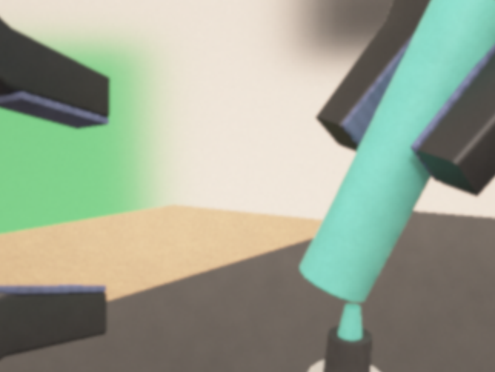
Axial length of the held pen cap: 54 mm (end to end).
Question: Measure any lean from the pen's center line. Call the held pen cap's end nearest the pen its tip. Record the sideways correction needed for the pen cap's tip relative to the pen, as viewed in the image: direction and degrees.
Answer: Right, 22°

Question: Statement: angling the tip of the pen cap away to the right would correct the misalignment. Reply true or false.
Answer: true

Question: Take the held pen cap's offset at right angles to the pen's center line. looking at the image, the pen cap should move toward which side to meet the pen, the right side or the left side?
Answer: the right side

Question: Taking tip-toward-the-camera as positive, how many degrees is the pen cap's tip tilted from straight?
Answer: 6 degrees

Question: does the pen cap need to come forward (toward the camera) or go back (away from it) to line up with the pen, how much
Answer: forward, 4 mm

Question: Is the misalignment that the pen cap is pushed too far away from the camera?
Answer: Yes

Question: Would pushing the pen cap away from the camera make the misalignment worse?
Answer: Yes
